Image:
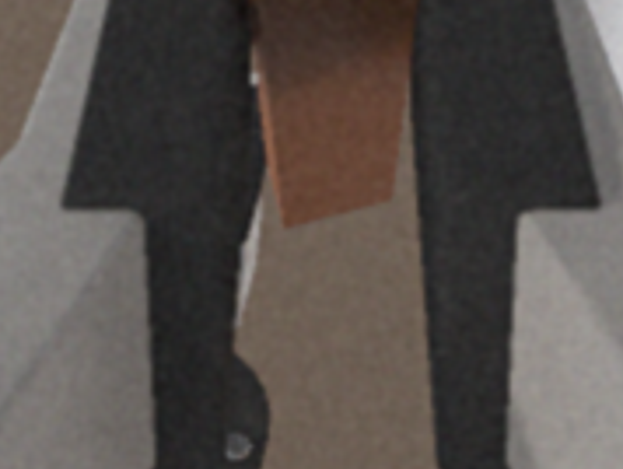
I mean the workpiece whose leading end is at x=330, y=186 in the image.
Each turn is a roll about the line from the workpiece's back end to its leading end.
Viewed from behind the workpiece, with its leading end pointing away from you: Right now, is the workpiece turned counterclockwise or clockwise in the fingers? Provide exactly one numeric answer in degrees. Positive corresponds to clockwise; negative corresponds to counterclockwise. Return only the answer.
-15
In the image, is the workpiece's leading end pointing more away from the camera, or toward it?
Away
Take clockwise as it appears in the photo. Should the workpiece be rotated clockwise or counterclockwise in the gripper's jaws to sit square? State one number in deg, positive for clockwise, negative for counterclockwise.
+15
